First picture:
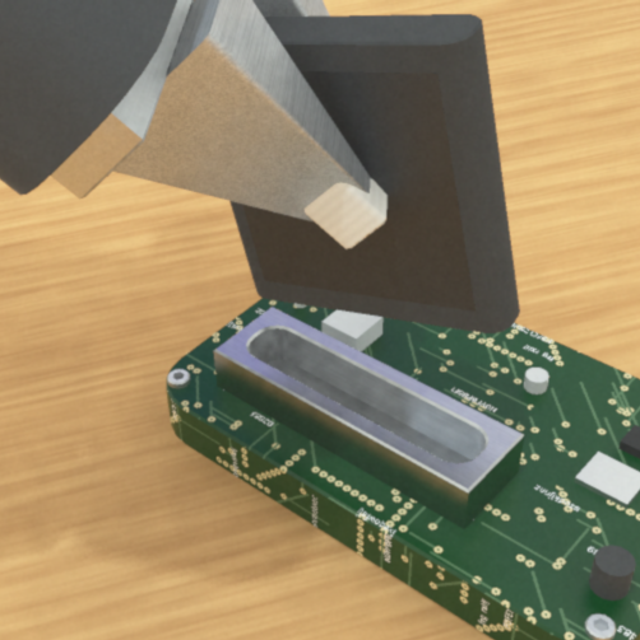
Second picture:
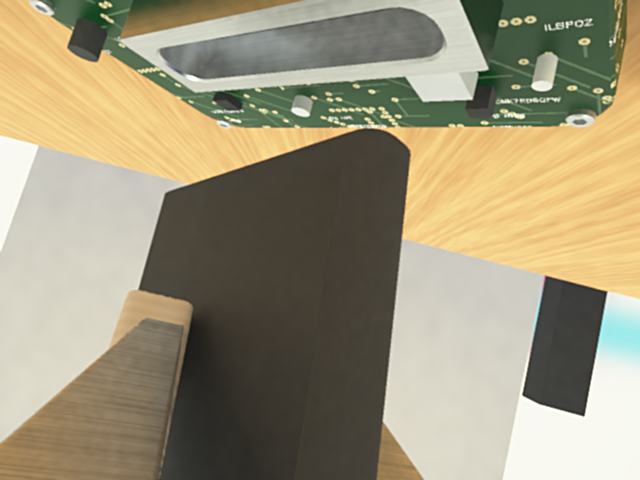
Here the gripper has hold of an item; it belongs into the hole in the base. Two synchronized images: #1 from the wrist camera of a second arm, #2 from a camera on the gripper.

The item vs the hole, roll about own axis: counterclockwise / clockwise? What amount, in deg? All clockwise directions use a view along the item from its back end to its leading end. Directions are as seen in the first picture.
counterclockwise, 10.5 deg

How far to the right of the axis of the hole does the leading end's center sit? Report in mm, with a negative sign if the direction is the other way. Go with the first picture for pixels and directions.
3.4

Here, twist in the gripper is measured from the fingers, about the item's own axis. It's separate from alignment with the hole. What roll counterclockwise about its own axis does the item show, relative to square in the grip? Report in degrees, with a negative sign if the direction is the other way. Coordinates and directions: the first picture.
-24.7

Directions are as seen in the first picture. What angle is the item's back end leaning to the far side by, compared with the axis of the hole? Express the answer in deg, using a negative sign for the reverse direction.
2.1

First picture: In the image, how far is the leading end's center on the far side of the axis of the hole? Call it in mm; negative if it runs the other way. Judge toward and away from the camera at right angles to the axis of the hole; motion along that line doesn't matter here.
4.1

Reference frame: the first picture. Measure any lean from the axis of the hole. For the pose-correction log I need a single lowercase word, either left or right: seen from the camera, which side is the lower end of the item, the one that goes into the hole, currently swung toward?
right

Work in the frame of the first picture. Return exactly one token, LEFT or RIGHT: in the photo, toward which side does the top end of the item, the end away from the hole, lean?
LEFT
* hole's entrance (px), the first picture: (360, 389)
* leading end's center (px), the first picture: (380, 300)
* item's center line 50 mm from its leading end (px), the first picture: (326, 57)
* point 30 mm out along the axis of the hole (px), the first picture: (362, 267)
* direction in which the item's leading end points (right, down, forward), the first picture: [0.26, 0.77, 0.58]
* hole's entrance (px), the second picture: (276, 54)
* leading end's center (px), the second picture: (263, 178)
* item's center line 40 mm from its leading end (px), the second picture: (209, 437)
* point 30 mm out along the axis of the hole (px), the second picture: (223, 233)
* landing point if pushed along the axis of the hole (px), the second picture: (294, 73)
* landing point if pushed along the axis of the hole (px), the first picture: (378, 375)
